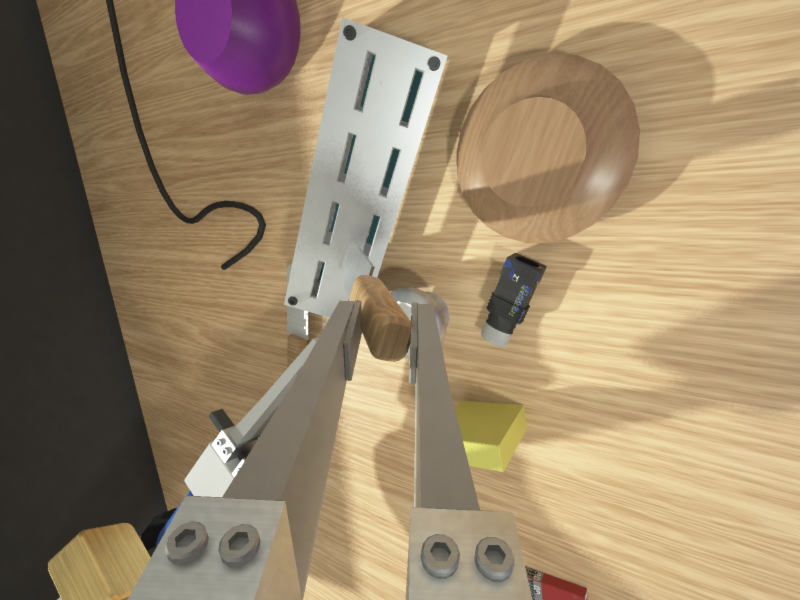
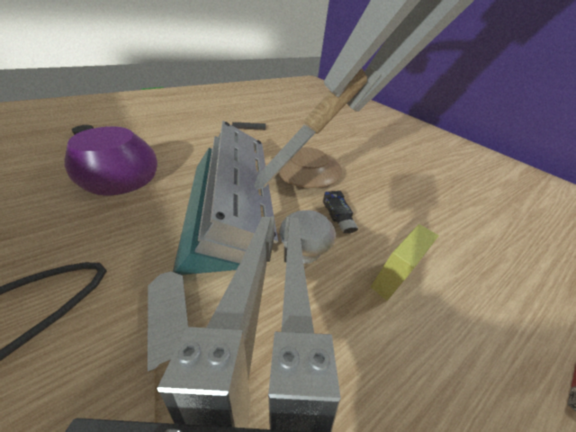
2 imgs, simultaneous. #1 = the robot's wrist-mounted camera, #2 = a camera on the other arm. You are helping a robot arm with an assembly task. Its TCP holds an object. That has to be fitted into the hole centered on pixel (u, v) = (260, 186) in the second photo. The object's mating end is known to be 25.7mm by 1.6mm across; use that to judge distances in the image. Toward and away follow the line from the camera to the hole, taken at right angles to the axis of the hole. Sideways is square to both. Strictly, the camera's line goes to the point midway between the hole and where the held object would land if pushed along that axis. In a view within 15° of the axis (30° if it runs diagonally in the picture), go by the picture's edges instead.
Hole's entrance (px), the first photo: (371, 236)
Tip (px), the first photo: (346, 258)
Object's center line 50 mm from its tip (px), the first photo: (359, 279)
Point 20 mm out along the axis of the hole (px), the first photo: (367, 247)
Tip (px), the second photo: (255, 187)
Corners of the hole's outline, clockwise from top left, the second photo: (257, 177), (260, 179), (263, 196), (259, 194)
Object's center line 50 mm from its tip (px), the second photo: (293, 146)
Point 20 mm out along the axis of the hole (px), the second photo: (270, 172)
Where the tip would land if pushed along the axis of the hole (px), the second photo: (251, 192)
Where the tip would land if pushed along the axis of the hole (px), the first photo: (348, 254)

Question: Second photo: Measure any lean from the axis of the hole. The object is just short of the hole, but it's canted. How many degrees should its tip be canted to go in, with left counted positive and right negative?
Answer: -7°

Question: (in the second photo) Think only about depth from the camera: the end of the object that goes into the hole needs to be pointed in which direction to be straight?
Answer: Away from the camera

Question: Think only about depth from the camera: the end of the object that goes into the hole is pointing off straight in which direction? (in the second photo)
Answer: Toward the camera

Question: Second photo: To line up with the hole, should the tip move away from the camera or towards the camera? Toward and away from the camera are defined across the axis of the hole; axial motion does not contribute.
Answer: Away

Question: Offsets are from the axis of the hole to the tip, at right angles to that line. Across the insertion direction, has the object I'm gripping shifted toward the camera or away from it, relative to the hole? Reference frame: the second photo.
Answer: It has shifted toward the camera.

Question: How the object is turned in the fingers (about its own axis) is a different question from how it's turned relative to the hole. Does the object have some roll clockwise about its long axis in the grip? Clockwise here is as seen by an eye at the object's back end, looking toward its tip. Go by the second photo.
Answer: Yes

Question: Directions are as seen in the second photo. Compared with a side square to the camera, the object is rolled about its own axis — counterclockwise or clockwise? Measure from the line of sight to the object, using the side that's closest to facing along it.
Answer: Counterclockwise

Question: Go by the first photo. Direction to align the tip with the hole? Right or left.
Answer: Right

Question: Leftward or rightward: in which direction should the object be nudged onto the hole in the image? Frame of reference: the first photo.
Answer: Rightward
